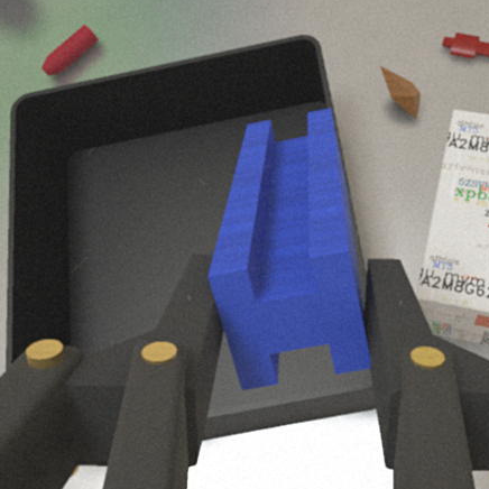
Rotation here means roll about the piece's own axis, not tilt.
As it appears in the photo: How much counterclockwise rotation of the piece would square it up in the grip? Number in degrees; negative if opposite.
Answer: -13
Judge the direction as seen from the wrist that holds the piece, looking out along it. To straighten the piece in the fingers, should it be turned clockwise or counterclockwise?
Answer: clockwise
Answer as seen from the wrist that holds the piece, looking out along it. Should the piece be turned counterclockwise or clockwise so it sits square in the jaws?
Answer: clockwise
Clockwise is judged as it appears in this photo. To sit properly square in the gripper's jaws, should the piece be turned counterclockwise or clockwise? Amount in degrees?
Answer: clockwise, 13°
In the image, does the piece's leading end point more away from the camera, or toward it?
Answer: away
